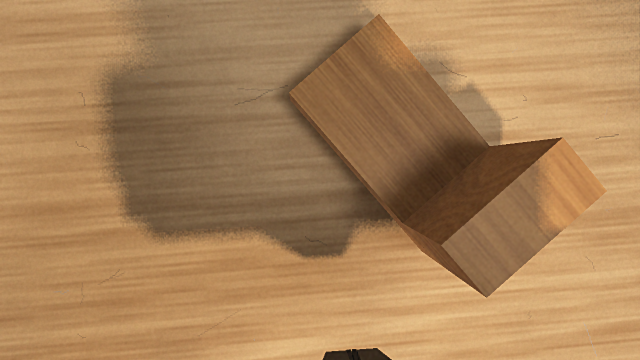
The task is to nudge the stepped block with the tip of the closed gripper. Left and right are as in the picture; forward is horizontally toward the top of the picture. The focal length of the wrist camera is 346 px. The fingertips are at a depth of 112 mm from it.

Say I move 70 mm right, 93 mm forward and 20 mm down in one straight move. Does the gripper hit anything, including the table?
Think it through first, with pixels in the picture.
Path of the gripper's tip: (351, 356) to (527, 84)
Height above the table: 52 mm to 32 mm
After 34 mm, a finger hits the stepped block at (455, 261).
Answer: Yes

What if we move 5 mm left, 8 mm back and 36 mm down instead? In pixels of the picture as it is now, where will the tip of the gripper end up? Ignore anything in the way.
(328, 330)

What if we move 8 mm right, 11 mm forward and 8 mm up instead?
(380, 333)

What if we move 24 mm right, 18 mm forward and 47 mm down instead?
(390, 260)

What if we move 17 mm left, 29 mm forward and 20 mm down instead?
(299, 251)

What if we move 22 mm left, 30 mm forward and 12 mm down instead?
(284, 254)
